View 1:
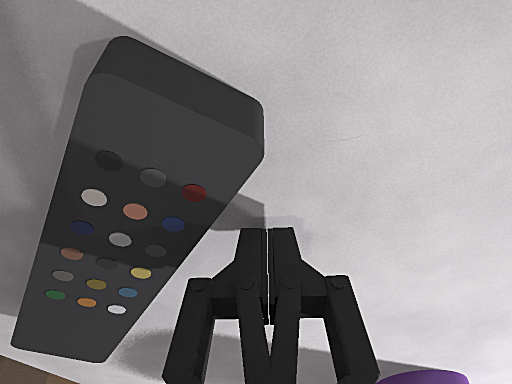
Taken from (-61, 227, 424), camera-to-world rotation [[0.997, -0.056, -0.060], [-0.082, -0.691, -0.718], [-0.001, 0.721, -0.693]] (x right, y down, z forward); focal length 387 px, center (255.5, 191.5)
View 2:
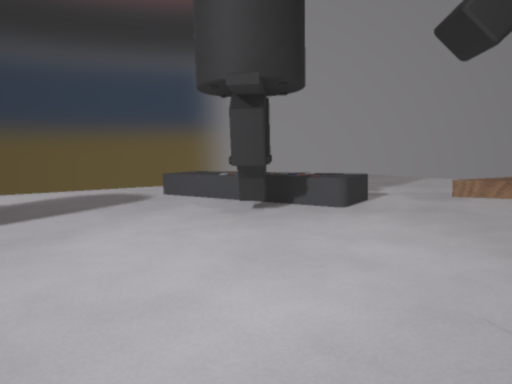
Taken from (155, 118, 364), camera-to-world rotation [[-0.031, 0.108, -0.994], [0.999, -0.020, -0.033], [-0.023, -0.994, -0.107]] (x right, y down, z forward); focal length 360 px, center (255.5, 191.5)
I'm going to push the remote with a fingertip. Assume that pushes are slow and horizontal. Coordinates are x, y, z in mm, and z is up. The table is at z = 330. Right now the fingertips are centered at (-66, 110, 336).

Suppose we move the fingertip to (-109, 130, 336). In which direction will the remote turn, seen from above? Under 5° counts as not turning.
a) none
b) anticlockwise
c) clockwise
b

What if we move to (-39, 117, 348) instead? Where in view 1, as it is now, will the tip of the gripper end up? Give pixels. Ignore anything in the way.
(346, 252)

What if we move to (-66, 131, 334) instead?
(263, 197)

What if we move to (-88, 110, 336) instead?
(208, 243)
